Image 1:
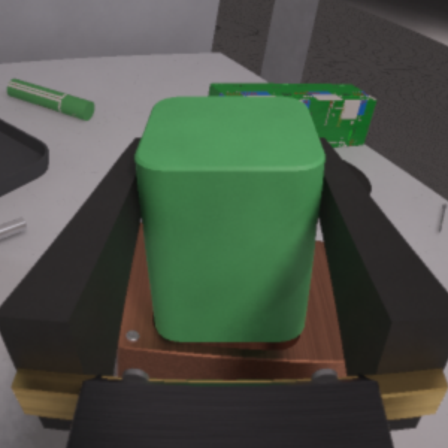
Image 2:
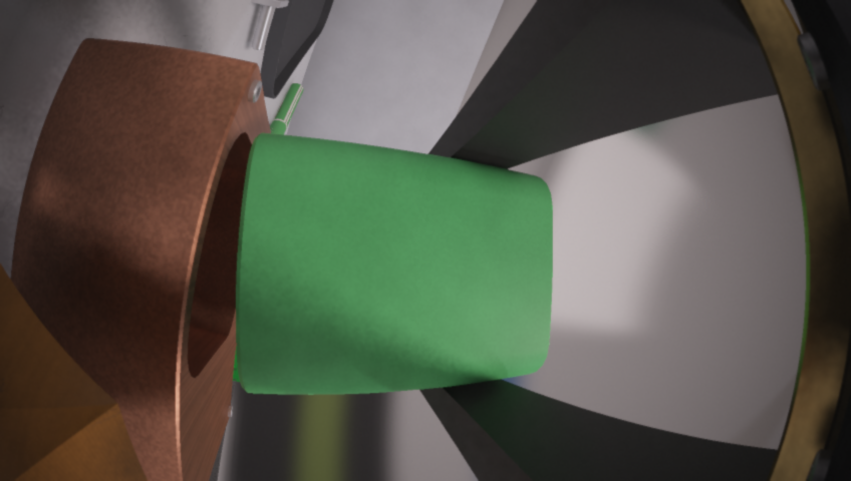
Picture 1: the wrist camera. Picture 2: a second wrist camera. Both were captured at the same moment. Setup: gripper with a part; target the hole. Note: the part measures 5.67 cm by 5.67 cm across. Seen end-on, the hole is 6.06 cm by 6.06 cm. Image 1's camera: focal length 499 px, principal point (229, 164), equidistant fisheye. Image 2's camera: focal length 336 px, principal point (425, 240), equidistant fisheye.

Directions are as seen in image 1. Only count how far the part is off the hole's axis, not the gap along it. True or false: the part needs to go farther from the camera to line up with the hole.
True
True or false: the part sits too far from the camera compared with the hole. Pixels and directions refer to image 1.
False
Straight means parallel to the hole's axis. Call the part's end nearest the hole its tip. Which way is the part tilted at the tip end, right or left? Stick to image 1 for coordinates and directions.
Right
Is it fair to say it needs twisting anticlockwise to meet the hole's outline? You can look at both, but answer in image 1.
Yes
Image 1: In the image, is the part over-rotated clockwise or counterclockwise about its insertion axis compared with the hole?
clockwise
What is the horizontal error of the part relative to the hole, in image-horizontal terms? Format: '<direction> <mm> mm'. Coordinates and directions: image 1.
right 1 mm
